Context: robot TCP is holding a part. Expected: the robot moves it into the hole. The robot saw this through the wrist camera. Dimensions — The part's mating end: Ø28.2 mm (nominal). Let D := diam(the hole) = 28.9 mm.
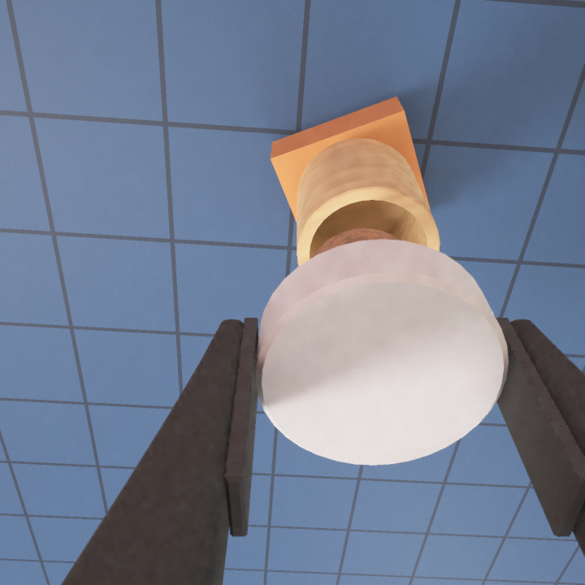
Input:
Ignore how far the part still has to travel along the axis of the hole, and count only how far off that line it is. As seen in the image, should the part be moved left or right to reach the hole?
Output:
Right

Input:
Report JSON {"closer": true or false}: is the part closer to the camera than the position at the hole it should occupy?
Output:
{"closer": true}

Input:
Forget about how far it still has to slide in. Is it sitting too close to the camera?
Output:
Yes
